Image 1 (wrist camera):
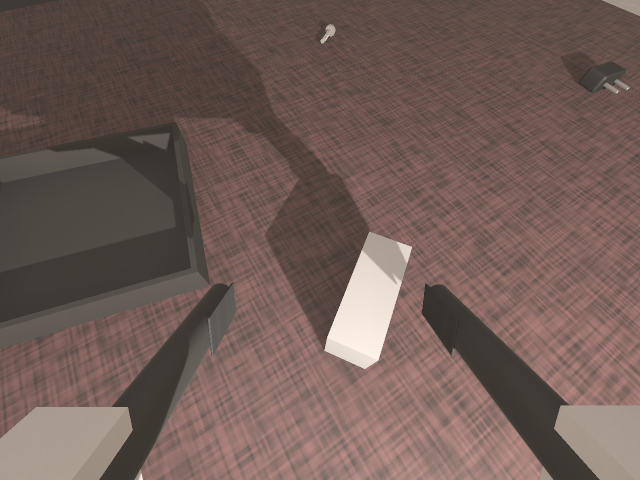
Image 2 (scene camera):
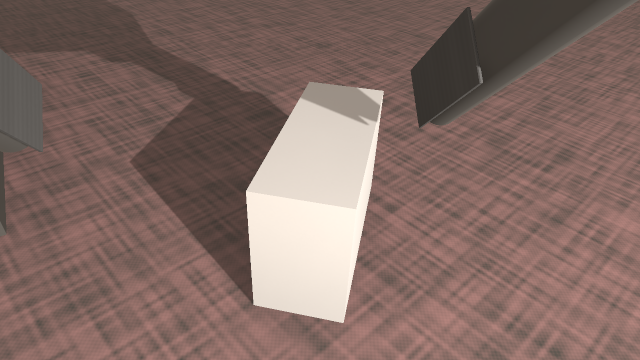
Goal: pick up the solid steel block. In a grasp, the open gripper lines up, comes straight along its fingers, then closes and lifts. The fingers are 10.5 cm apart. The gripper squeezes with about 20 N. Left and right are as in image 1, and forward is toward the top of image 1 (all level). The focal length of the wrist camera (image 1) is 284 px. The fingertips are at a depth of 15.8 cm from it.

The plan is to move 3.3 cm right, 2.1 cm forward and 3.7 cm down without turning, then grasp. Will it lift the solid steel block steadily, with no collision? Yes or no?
Yes

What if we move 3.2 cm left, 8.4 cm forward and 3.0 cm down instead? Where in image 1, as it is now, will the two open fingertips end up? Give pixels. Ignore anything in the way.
[219, 206] and [351, 207]

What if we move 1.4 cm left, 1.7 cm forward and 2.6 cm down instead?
[226, 286] and [384, 286]

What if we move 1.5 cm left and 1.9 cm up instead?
[195, 285] and [407, 286]

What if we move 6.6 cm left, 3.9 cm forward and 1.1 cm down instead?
[146, 244] and [307, 245]

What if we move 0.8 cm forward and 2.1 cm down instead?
[244, 296] and [409, 296]

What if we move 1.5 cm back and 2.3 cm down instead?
[240, 333] and [415, 334]

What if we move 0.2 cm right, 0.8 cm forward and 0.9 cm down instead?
[244, 289] and [420, 290]

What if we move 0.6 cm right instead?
[246, 297] and [434, 298]
